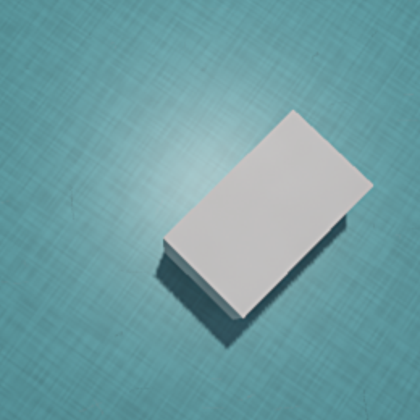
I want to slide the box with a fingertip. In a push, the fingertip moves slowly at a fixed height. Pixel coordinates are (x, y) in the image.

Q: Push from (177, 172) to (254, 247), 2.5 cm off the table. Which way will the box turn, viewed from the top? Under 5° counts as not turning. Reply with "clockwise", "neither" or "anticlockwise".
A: anticlockwise
